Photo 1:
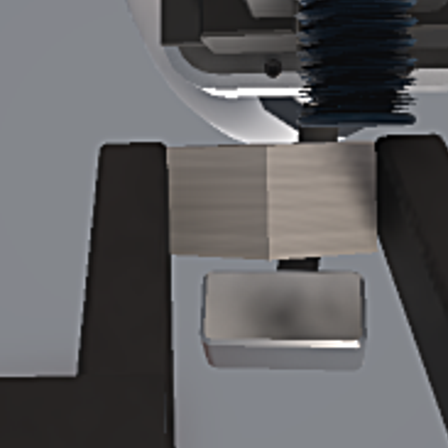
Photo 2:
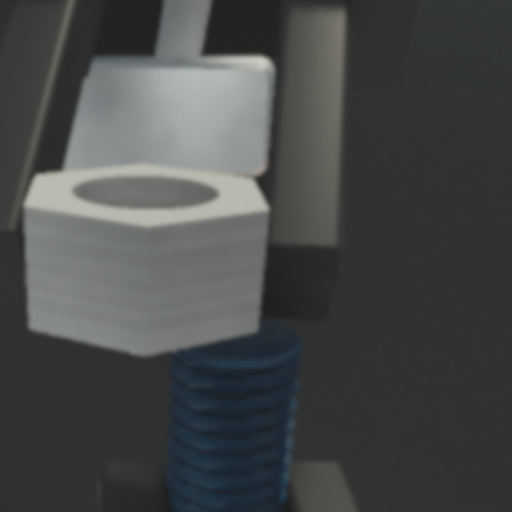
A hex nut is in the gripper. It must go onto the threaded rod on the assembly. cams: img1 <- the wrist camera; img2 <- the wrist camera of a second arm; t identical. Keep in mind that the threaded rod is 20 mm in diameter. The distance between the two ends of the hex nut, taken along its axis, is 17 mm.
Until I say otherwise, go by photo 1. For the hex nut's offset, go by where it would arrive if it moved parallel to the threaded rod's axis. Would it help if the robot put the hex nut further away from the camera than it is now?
Yes
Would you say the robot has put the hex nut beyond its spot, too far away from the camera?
No
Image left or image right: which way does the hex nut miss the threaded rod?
Image left
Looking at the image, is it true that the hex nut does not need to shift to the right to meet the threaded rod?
No
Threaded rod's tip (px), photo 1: (356, 125)
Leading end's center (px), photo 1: (271, 144)
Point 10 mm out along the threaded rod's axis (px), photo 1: (357, 186)
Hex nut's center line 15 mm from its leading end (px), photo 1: (273, 235)
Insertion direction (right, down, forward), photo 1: [-0.01, -1.00, -0.01]
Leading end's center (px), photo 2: (142, 309)
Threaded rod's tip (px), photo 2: (236, 336)
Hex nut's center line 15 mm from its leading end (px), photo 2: (145, 206)
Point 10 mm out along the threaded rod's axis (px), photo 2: (241, 269)
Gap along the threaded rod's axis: 3 mm
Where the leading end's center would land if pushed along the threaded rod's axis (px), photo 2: (142, 328)
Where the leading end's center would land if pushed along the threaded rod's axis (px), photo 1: (271, 126)
